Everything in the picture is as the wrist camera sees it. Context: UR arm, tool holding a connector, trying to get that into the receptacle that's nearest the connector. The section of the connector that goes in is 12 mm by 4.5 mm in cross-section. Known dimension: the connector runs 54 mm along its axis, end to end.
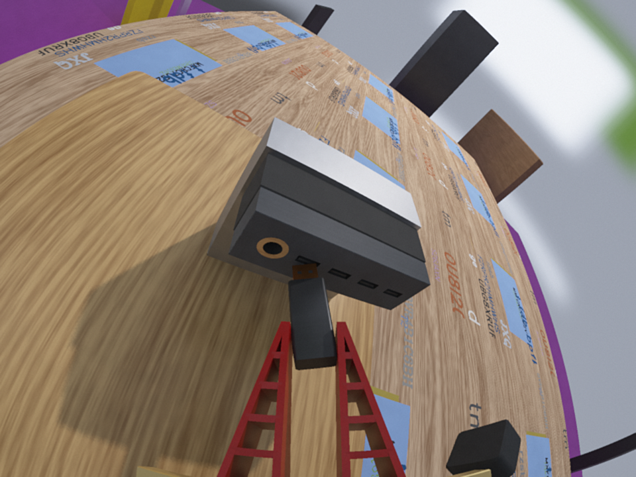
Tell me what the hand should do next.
Tilt the connector's back end 6° to the left and 10° further from the camera, pivoting on its tip. Twist it 32° clockwise, as seen from its back end. Shift the connector 1.6 mm to the right and 3.1 mm nearer to the camera. Then guide it straight in.
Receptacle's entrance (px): (307, 261)
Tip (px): (304, 267)
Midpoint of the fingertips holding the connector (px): (313, 330)
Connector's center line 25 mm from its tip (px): (308, 306)
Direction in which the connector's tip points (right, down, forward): [-0.12, -0.61, 0.78]
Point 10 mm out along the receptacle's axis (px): (307, 278)
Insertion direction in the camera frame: [0.00, -0.74, 0.68]
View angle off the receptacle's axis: 53°
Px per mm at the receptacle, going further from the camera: 1.2
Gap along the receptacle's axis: 1.2 mm
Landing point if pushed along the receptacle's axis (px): (304, 265)
